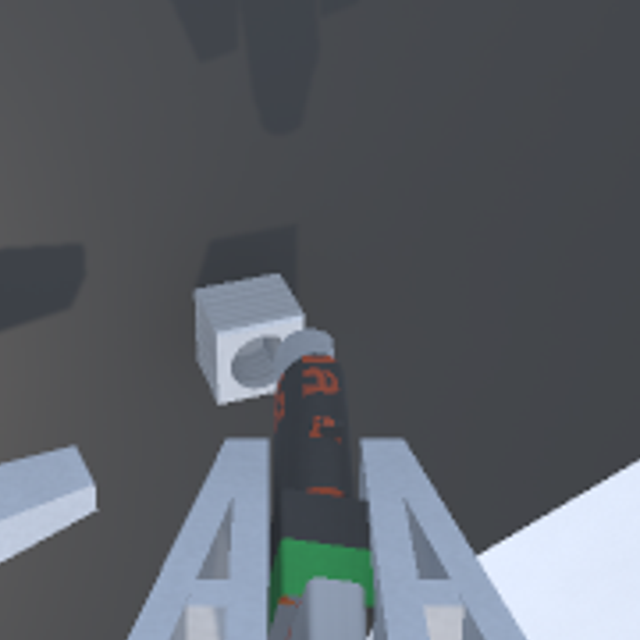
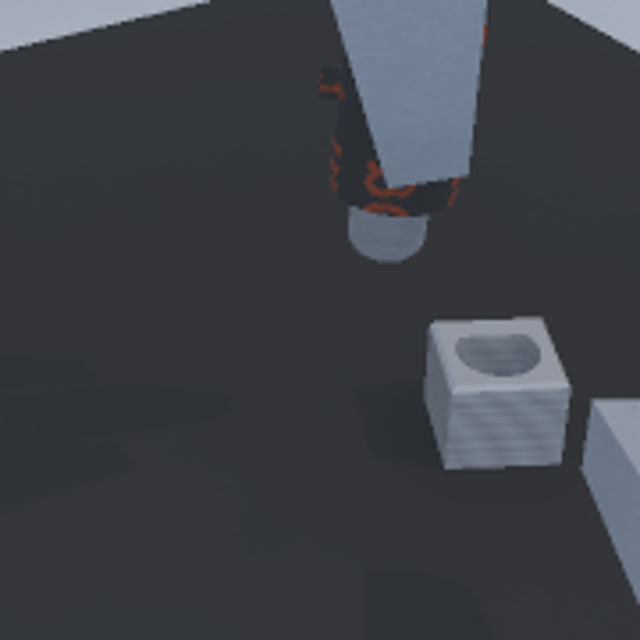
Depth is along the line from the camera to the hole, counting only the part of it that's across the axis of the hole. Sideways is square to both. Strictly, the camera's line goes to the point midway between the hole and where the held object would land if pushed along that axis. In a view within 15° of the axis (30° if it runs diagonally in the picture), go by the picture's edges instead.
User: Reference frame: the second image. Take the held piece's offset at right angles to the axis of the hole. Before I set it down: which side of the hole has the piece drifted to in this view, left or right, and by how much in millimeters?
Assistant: Left, 10 millimeters
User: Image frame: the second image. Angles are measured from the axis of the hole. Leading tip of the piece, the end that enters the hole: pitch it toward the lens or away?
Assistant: Toward the lens
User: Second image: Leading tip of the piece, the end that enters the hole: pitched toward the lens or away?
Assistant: Away
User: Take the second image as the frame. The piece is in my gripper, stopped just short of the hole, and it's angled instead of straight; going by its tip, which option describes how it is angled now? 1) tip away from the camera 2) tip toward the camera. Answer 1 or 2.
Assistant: 1
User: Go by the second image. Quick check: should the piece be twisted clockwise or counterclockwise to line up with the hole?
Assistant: counterclockwise
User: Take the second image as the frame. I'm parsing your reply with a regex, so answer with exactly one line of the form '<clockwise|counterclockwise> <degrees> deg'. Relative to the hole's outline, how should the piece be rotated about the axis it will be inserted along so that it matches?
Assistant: counterclockwise 11 deg
